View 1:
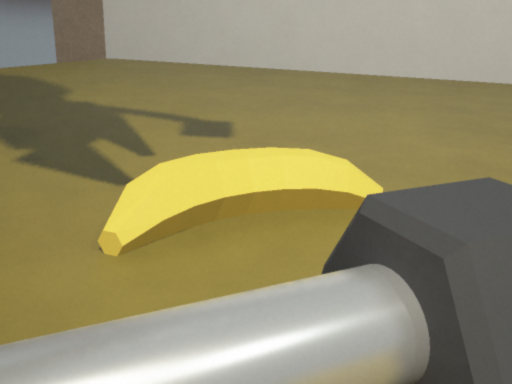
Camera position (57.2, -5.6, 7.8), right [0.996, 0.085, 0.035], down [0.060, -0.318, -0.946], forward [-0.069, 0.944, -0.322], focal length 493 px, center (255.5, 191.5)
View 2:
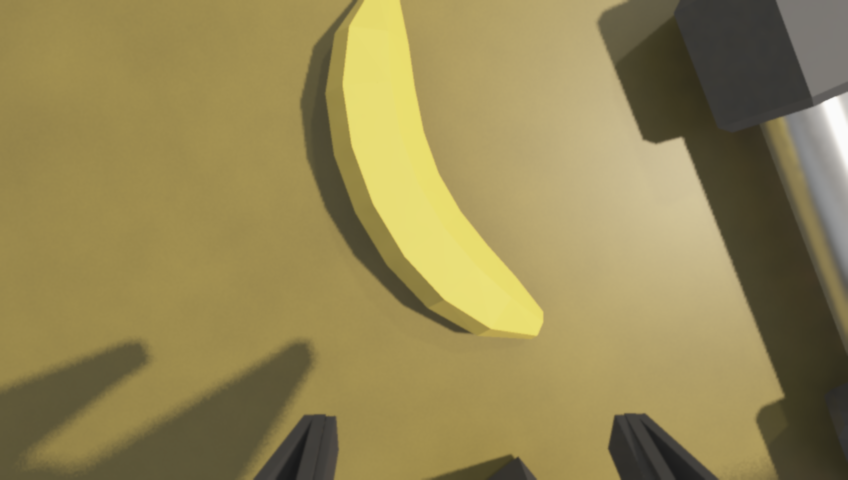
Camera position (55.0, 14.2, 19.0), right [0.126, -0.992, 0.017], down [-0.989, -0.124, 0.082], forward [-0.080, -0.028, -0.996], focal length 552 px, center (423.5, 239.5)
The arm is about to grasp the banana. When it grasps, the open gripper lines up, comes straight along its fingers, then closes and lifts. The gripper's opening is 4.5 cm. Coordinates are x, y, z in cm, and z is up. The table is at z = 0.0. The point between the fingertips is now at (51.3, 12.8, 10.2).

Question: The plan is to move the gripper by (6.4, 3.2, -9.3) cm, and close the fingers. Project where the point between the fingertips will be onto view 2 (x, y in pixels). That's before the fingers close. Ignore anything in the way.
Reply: (372, 105)

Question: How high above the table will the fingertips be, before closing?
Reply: 0.8 cm

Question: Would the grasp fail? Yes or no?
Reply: No

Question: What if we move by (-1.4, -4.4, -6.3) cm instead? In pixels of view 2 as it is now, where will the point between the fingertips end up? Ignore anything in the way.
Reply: (596, 399)

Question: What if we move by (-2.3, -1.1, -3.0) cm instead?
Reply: (493, 478)
